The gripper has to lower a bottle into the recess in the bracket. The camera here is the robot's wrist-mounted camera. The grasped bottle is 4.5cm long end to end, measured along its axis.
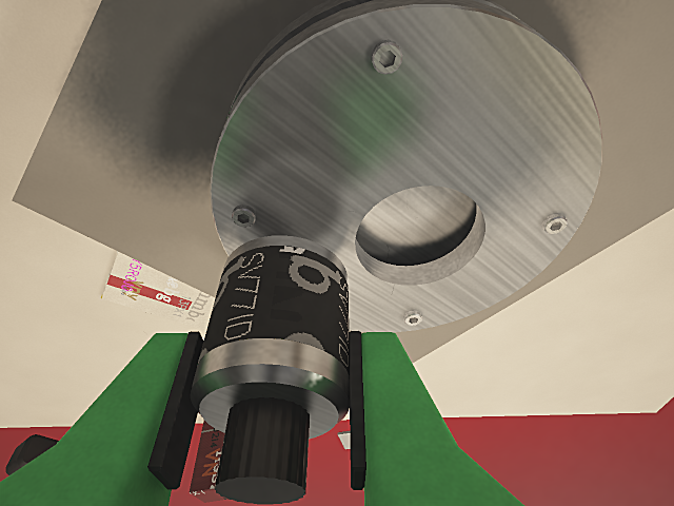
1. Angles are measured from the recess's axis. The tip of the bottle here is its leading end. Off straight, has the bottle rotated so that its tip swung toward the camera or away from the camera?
Toward the camera
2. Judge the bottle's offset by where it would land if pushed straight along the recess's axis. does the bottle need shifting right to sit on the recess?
yes
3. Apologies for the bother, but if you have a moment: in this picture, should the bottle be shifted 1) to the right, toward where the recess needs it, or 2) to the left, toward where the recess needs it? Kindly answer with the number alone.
1
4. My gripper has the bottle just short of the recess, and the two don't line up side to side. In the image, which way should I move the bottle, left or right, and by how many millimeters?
Right, 33 mm
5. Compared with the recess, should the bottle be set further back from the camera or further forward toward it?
Further back
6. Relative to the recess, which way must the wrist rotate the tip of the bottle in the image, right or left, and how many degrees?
Left, 3 degrees
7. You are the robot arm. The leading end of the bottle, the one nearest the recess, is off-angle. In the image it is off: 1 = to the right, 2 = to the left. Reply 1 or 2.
1
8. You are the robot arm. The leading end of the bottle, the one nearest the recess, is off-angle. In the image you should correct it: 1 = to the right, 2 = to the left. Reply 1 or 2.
2
